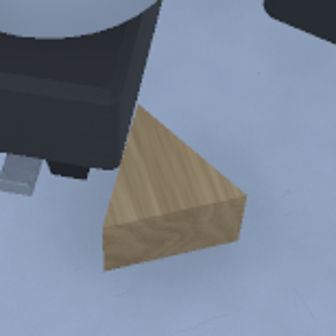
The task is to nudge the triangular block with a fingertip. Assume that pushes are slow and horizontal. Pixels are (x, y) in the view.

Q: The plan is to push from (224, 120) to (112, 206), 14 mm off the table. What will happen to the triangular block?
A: It slides, and turns counterclockwise by about 60° (seen from above).
